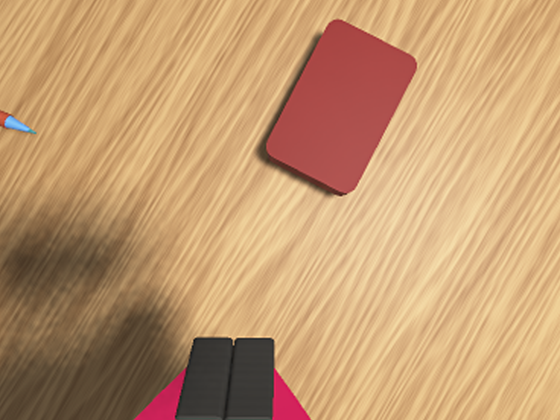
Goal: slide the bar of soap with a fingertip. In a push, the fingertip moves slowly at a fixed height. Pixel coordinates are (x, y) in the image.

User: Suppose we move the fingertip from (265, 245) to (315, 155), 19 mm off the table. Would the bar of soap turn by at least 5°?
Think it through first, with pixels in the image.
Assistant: In the image, it goes mostly up.
The center of mass is at (339, 110).
The push's line passes through the center of mass.
Pushing up, through the center of mass, slides it with almost no turn.
Answer: No
